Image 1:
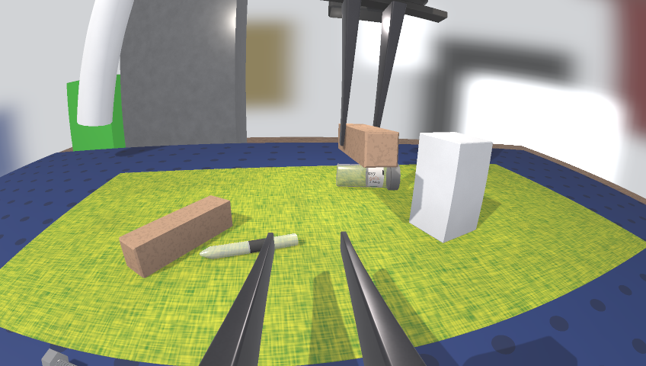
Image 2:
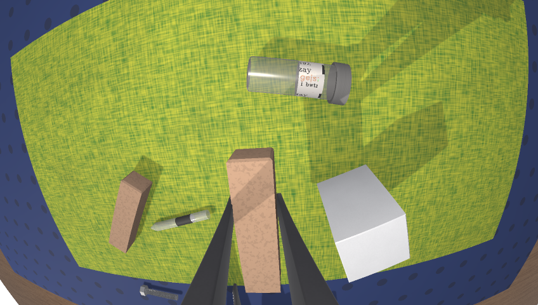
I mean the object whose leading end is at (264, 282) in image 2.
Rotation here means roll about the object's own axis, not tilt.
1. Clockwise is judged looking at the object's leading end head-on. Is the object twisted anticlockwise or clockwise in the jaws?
Anticlockwise

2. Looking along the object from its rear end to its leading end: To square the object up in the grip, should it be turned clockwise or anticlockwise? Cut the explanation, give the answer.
Anticlockwise

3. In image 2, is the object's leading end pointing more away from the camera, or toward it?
Away

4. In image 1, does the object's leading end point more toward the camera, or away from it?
Toward

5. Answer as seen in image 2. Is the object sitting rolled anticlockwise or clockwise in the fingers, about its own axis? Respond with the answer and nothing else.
Clockwise
